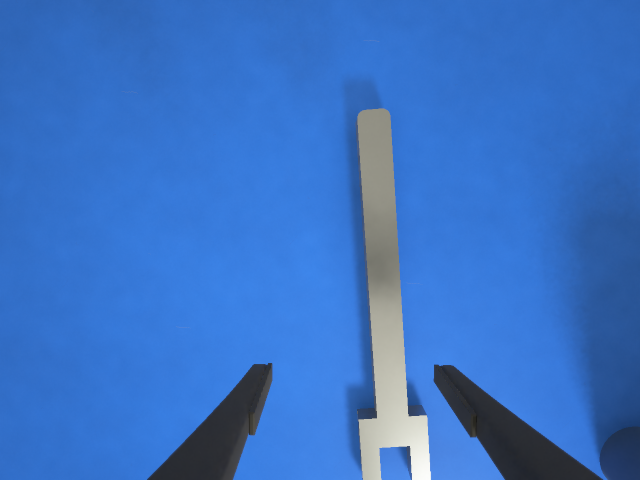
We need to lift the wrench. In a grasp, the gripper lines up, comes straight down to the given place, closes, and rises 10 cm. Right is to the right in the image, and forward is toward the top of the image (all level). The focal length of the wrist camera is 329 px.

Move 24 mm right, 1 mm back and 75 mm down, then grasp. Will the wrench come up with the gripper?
Yes.
